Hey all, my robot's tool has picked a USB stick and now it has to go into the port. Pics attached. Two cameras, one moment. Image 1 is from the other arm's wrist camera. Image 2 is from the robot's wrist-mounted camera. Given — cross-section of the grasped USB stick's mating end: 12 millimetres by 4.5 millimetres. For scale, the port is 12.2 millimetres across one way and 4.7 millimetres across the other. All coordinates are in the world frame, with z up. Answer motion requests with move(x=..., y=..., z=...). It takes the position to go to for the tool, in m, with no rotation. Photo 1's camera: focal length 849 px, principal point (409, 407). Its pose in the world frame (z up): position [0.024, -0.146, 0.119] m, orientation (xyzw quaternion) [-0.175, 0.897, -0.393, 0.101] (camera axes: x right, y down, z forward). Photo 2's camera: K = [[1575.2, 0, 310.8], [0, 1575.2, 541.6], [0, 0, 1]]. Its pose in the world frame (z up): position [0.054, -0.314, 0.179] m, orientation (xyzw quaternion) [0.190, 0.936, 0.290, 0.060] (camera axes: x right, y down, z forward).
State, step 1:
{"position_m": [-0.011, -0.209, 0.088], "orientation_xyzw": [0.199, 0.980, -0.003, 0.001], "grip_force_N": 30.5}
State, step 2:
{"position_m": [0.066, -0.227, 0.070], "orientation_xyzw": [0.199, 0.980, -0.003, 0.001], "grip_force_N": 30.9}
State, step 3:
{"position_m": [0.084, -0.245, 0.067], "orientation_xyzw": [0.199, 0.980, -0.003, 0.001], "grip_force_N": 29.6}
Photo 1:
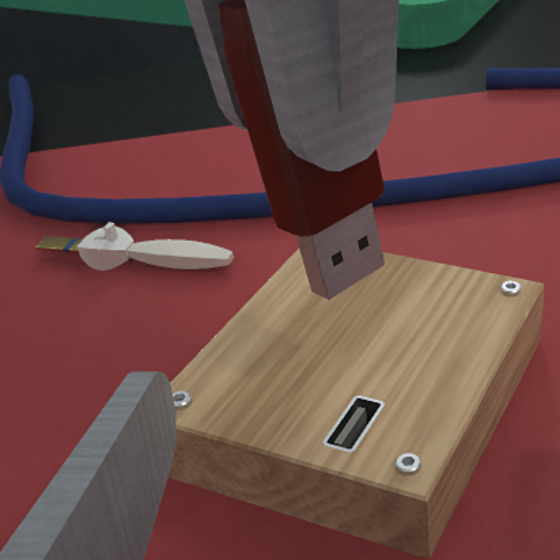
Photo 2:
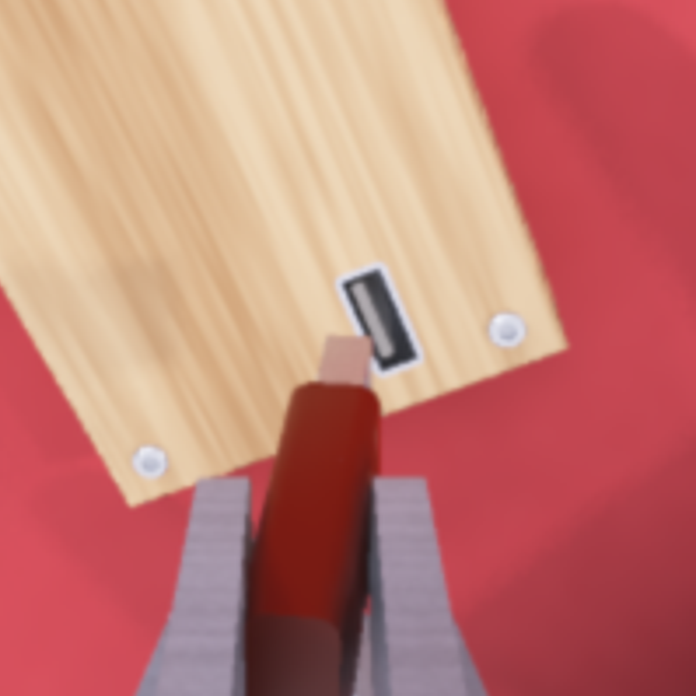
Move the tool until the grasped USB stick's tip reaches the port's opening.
move(x=0.082, y=-0.239, z=0.042)

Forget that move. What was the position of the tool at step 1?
[-0.011, -0.209, 0.088]
